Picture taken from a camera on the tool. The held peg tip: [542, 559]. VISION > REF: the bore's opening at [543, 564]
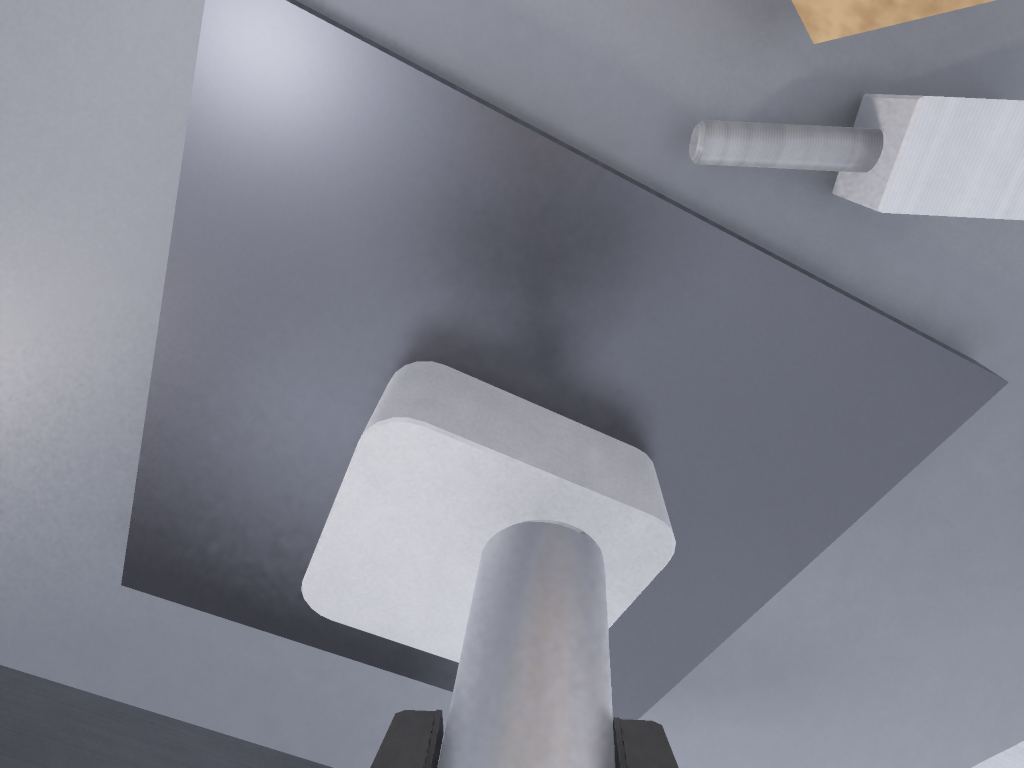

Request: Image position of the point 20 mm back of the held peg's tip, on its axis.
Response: [534, 671]
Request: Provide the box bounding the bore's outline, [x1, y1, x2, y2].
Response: [483, 520, 603, 604]
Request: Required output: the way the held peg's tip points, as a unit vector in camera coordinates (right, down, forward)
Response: [0.11, -0.49, 0.86]
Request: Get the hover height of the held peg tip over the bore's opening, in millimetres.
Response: 14 mm
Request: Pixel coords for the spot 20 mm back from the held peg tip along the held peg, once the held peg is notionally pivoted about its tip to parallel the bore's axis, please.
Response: [542, 671]
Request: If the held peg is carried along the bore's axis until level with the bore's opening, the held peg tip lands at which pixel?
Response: [542, 503]
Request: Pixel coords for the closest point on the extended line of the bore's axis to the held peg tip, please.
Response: [542, 623]
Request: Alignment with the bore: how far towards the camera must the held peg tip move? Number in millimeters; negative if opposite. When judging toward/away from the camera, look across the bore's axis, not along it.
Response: -17
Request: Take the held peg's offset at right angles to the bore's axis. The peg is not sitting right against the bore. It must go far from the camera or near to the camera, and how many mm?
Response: Far from the camera, by 17 mm.
